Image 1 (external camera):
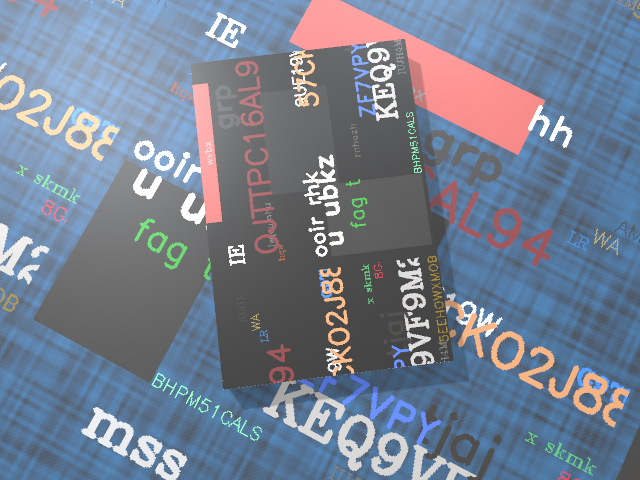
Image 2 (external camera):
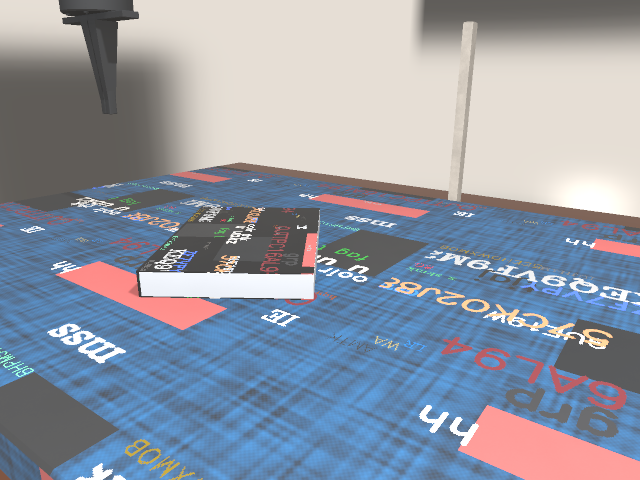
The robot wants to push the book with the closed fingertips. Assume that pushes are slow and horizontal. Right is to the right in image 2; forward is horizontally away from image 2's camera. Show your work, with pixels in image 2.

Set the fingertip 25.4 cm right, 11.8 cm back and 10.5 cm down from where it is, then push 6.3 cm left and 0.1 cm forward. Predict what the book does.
Center of mass: (246, 244)
Path: (358, 247) to (287, 246)
Looking along the push, its line passes 0.2 cm right of the center of mass.
That leaves almost no lever to turn it.
Answer: It slides along with almost no turn.
